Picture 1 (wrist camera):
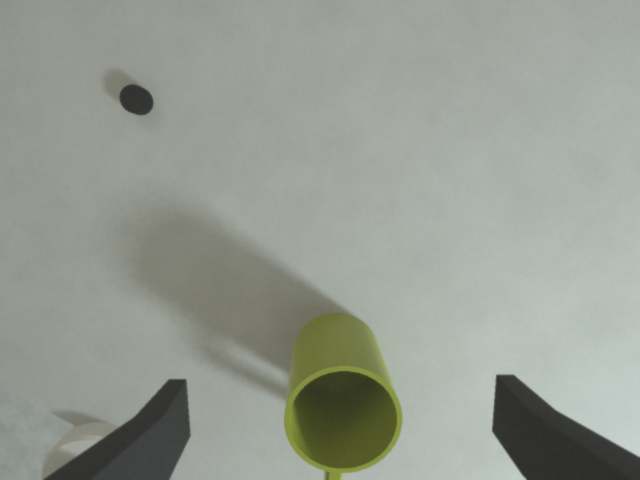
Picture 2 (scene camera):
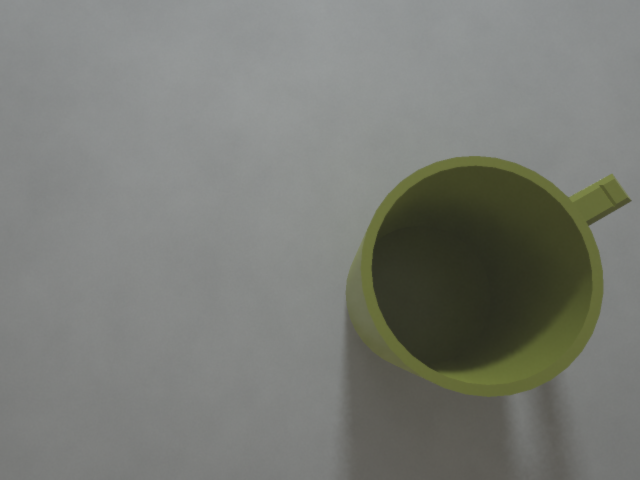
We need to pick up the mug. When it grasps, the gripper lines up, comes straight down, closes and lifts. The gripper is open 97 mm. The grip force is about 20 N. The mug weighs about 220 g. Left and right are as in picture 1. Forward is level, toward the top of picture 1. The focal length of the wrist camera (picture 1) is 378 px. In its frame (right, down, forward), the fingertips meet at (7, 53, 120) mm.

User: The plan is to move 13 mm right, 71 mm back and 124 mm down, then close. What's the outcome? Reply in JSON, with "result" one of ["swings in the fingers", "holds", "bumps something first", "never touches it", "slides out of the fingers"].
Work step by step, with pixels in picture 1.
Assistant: Open fingertips: (275, 392) and (419, 389)
Their height above the table: 85 mm
Way in: clear.
The fingers overlap it by 10 mm from their tips.
Width at the pads: 75 mm
Once gripped, the pads press on it about 10° from head-on.
Weight: about 220 g
Center of mass: (337, 384), 22 mm horizontally from the middle of where it's gripped
The pads can hold that.
Answer: {"result": "holds"}
